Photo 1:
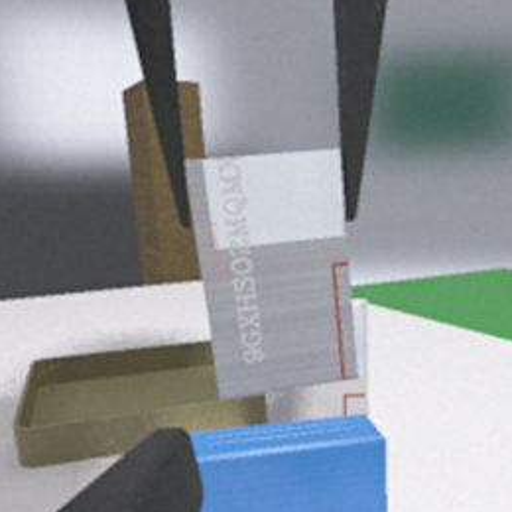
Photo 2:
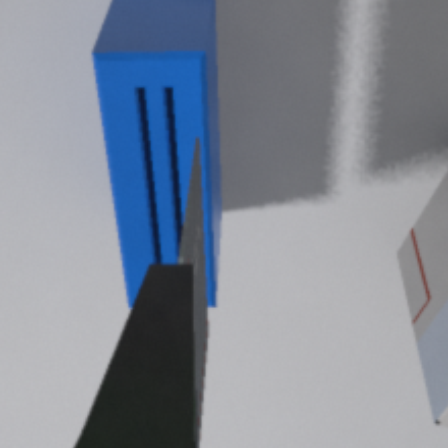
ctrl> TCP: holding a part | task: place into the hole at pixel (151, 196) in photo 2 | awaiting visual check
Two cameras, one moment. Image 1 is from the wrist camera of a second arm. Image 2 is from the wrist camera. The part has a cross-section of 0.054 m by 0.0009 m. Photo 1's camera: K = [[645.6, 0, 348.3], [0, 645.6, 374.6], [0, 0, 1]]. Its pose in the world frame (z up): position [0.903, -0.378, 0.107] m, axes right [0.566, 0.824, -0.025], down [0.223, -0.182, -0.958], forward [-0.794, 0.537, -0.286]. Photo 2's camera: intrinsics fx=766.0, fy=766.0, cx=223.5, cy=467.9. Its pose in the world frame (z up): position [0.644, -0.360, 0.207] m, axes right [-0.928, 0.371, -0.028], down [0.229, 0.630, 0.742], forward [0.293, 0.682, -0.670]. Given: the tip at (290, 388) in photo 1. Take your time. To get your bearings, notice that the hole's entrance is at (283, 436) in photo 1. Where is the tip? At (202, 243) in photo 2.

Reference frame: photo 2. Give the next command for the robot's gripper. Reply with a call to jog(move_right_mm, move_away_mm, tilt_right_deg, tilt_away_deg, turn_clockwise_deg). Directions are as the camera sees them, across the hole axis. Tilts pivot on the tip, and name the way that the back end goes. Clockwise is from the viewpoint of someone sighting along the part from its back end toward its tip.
jog(-14.8, -3.1, 1, 3, 0)
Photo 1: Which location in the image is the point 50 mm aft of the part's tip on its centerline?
(275, 258)
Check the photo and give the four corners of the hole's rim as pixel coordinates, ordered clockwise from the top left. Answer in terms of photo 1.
(209, 444), (352, 427), (354, 429), (209, 446)
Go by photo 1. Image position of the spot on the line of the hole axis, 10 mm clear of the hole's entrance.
(281, 411)
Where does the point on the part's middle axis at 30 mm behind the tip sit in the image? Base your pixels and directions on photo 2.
(196, 307)
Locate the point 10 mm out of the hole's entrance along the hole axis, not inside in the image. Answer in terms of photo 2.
(148, 216)
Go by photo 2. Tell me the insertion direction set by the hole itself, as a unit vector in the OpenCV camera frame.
[0.03, -0.74, 0.67]
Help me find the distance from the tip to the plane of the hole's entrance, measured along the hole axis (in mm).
13.7 mm
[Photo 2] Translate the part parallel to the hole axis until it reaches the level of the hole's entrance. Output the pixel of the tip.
(205, 215)
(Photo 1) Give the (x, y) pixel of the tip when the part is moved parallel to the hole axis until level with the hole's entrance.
(292, 422)
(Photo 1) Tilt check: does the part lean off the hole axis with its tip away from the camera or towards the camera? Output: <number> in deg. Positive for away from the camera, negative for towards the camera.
0.6
